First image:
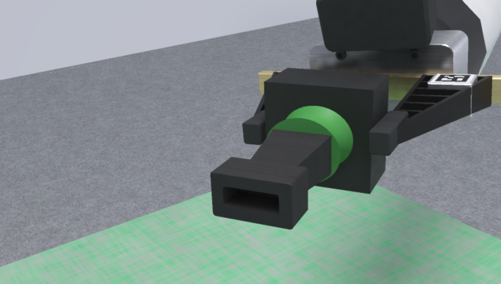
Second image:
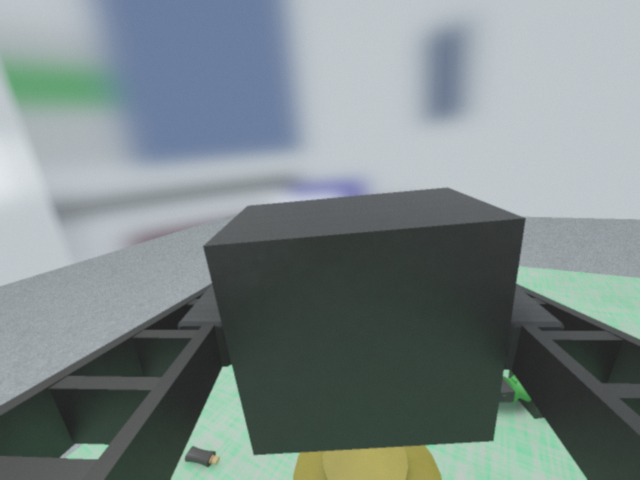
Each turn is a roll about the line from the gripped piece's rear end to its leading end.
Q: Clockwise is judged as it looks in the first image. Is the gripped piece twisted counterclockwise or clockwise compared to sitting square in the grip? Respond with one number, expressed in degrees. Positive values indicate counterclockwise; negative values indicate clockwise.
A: -3
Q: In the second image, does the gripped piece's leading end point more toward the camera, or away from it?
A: away
